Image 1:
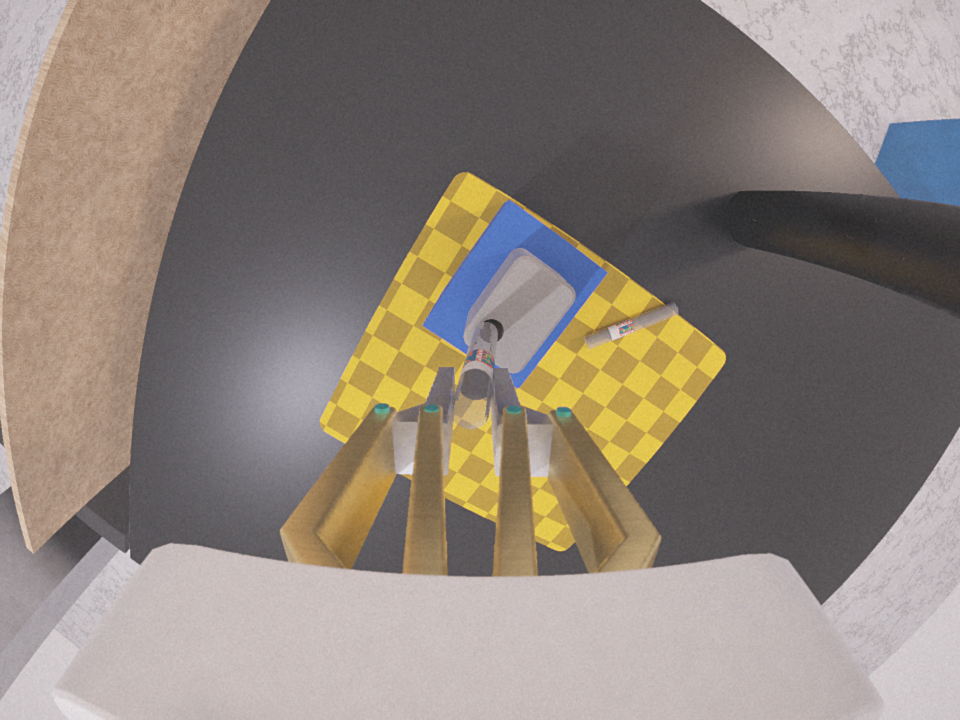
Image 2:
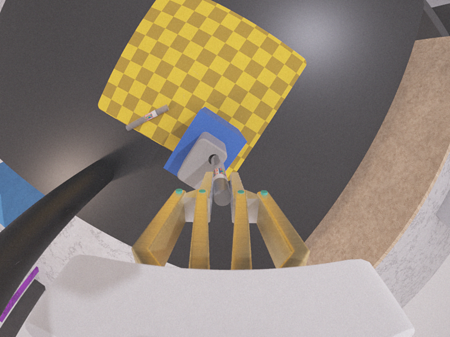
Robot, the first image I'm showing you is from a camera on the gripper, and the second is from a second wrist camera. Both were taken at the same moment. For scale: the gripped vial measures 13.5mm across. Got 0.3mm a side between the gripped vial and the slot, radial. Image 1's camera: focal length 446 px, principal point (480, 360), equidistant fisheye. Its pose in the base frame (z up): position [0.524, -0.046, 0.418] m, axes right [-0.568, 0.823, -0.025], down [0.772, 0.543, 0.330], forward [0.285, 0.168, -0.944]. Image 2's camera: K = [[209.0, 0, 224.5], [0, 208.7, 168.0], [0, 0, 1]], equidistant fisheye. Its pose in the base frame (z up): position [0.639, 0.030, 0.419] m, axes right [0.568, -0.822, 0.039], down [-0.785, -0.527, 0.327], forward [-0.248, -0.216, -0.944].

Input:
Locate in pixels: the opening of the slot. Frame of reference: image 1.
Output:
(491, 331)
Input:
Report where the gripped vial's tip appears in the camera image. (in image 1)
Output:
(485, 333)
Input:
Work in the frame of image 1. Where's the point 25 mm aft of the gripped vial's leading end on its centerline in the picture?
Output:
(482, 347)
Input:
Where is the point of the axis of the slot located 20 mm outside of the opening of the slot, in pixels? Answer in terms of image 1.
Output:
(491, 341)
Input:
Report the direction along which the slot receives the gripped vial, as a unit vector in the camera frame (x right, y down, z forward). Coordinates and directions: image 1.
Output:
[0.02, -0.33, 0.94]
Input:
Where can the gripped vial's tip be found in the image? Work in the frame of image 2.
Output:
(216, 160)
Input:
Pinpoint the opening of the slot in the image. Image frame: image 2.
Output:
(214, 159)
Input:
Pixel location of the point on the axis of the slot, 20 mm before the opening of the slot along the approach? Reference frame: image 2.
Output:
(214, 165)
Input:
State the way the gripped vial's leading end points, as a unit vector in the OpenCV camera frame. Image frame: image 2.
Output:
[-0.08, -0.32, 0.94]
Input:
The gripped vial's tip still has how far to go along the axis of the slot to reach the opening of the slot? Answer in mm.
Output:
3 mm
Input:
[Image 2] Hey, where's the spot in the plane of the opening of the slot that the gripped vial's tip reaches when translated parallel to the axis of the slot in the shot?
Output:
(216, 159)
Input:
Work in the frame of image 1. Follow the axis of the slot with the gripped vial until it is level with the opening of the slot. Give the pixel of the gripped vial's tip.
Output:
(485, 331)
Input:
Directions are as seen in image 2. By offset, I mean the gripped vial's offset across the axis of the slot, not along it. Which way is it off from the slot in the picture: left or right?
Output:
Right
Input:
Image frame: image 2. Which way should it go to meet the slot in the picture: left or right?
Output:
Left
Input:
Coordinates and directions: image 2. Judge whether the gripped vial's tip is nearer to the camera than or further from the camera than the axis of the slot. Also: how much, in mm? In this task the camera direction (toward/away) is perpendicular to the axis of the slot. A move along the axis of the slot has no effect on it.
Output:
Nearer, 1 mm
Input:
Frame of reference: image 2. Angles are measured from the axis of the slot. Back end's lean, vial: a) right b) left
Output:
a
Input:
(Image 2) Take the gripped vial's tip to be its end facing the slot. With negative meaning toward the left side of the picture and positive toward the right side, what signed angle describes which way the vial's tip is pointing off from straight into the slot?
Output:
-2°
